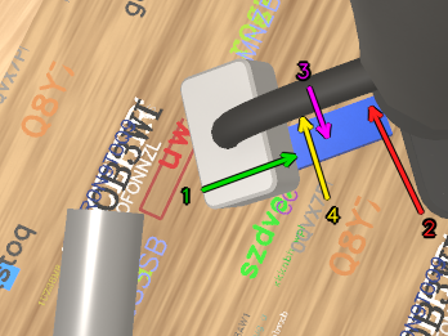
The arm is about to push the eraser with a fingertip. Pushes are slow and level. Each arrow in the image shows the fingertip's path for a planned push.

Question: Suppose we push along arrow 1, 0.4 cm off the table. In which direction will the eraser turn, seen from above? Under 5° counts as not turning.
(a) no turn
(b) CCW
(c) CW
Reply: a
